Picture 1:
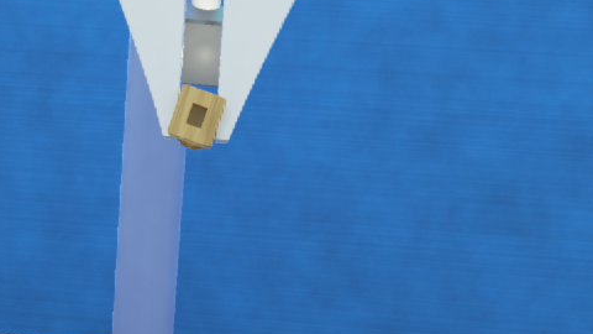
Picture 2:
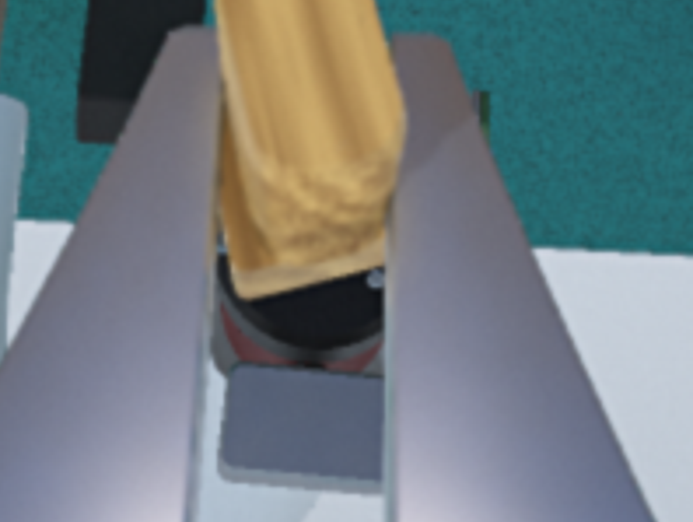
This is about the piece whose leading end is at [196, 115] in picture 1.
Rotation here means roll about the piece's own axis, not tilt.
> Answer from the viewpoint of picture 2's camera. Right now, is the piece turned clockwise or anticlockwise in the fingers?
anticlockwise
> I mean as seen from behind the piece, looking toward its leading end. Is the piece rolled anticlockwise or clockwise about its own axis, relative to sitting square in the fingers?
anticlockwise
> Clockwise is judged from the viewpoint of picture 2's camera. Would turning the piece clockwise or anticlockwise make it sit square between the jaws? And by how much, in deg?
15.4° clockwise
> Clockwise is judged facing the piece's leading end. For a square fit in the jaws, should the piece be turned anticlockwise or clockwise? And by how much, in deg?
15.4° anticlockwise
